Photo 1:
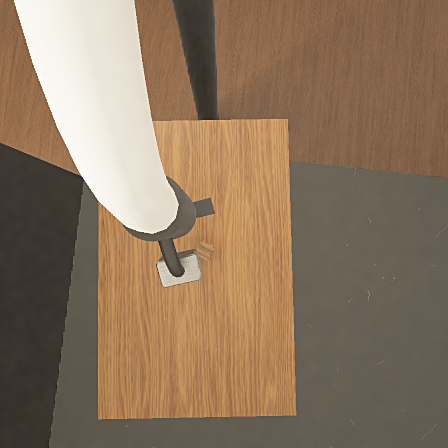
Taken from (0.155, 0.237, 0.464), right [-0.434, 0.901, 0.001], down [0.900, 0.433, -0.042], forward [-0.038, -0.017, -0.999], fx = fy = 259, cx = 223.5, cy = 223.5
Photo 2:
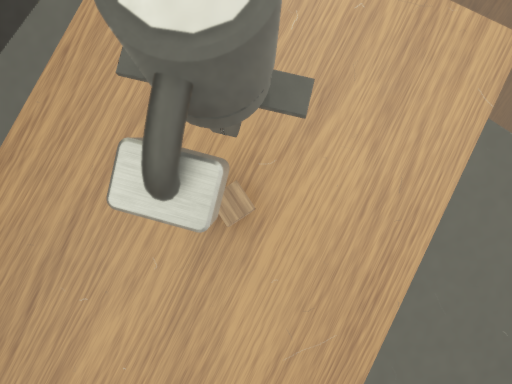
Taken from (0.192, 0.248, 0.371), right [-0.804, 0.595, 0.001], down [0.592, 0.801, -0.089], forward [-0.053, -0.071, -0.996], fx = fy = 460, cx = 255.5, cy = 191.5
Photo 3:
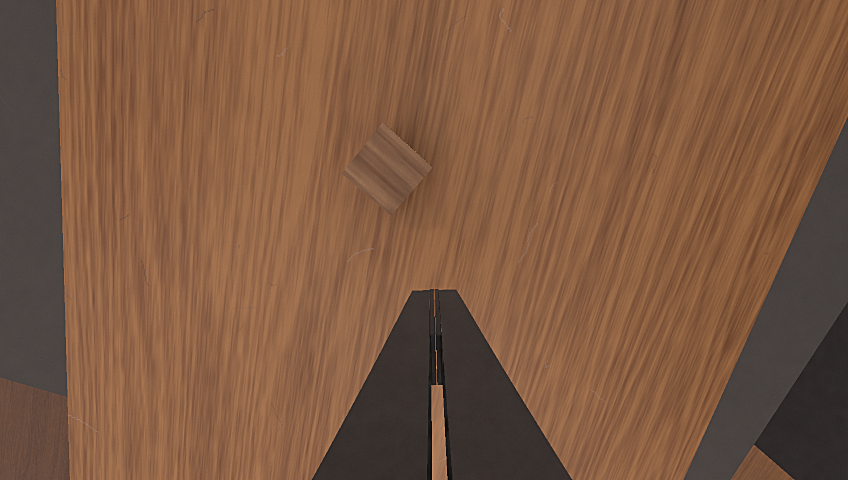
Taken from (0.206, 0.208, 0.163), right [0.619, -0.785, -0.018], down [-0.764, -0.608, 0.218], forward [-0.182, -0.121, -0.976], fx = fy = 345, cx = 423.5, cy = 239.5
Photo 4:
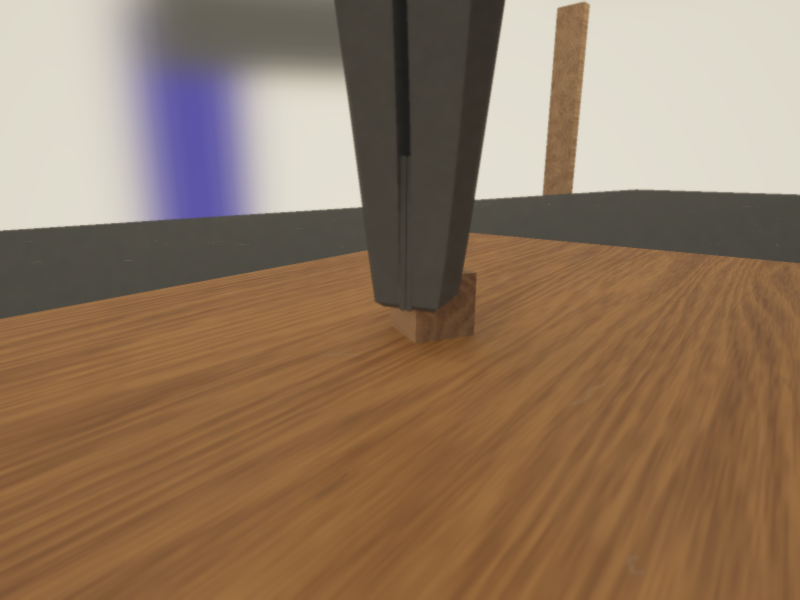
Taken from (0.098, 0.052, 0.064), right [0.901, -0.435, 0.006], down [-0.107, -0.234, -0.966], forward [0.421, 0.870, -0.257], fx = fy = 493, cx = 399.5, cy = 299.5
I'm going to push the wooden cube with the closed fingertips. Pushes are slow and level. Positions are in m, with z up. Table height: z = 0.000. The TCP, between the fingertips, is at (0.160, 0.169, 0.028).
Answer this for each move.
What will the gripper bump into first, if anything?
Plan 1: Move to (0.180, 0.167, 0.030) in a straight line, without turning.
Nothing
